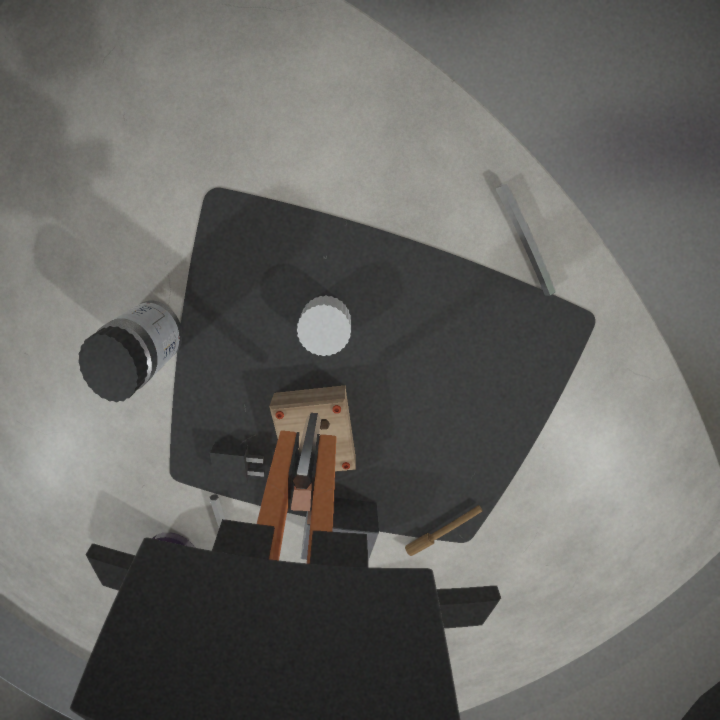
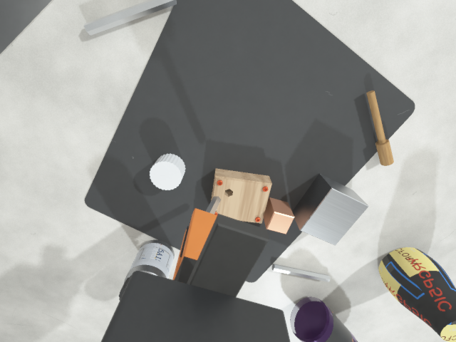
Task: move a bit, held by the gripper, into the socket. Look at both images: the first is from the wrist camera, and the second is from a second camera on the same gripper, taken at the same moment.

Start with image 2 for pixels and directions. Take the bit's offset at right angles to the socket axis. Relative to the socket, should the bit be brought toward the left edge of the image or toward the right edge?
It should be brought toward the right edge.
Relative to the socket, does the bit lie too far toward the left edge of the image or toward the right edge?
It lies too far toward the left edge.
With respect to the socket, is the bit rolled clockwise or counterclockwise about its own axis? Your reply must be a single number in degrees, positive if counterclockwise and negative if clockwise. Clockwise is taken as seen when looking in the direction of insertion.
-13
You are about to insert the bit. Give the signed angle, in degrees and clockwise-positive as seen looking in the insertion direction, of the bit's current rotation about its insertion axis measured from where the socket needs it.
+13°
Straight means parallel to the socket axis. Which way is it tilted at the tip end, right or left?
right
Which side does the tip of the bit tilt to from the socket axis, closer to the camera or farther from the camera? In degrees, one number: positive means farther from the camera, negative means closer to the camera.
+4
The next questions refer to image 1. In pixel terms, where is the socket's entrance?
[323, 424]
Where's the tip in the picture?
[313, 418]
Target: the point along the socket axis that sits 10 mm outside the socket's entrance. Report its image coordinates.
[322, 433]
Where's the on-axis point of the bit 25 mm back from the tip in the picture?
[310, 435]
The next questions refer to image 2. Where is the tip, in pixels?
[216, 199]
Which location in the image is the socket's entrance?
[228, 192]
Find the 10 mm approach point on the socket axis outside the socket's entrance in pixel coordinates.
[228, 198]
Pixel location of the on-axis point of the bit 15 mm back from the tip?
[212, 207]
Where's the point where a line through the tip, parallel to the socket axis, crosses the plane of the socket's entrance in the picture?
[217, 194]
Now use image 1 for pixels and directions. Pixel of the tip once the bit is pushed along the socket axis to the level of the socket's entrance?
[315, 409]
